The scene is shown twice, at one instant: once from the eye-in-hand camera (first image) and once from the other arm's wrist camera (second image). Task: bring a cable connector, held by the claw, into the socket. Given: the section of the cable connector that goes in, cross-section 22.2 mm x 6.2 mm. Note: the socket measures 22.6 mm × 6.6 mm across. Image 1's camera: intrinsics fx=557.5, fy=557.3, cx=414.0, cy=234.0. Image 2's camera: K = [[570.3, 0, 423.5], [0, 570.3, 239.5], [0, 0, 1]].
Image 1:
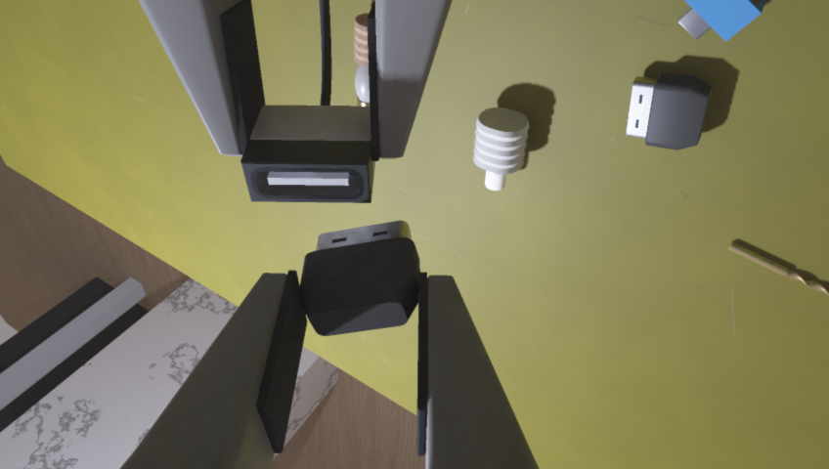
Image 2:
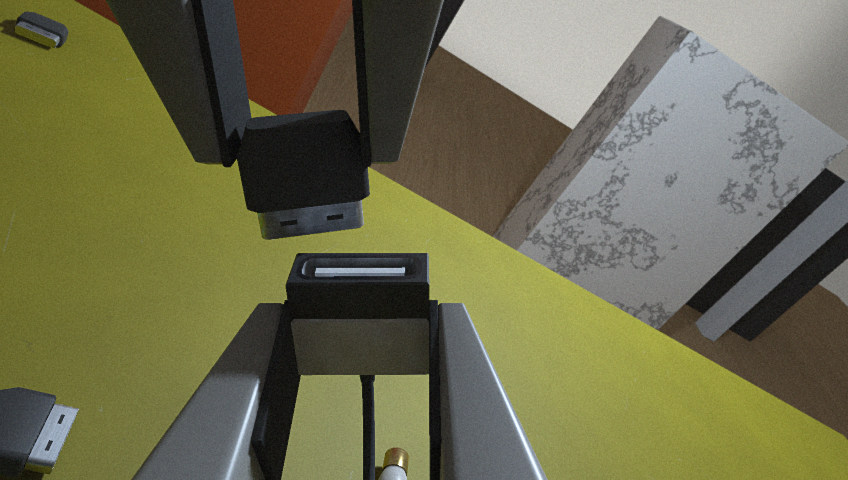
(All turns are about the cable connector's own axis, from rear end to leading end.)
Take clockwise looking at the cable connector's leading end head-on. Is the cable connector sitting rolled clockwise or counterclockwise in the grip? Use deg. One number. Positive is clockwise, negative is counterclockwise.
+13
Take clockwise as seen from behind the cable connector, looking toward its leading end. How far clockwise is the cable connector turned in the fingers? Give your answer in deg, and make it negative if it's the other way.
-13
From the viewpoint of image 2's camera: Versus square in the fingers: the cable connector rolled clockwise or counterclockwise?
counterclockwise
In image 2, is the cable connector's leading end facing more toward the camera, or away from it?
away
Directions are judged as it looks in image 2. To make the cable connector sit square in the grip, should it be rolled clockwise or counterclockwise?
clockwise
